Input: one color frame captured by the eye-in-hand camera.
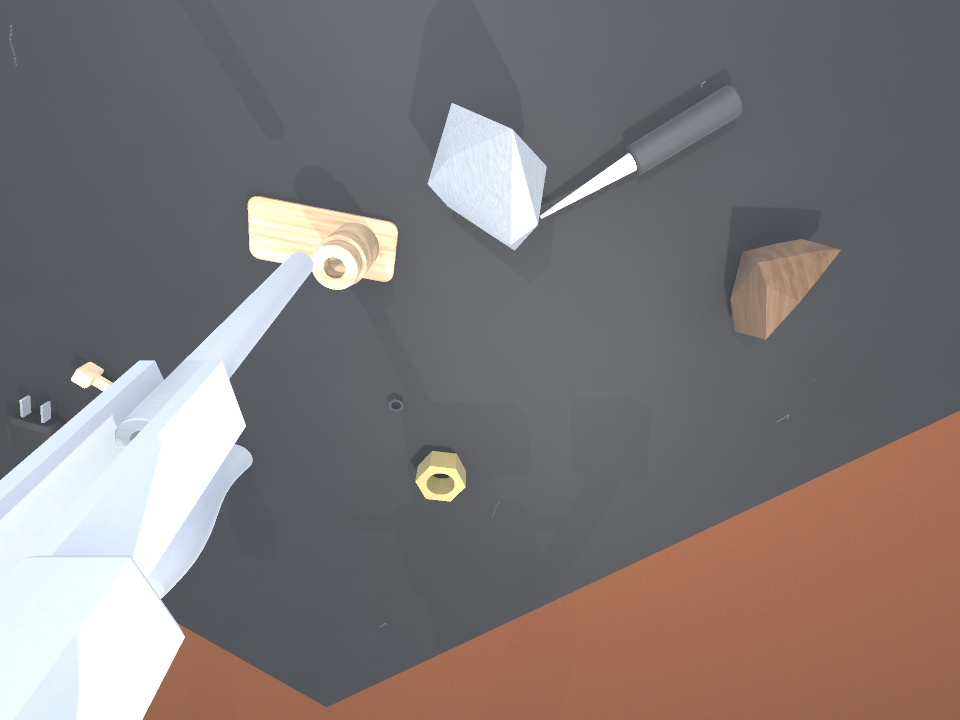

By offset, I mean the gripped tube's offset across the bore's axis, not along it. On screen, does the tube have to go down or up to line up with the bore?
Down
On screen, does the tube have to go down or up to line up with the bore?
Down
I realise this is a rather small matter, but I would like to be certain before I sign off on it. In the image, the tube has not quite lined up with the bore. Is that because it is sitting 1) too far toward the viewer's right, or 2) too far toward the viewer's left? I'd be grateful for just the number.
2
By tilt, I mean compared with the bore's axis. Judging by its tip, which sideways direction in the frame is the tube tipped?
Left
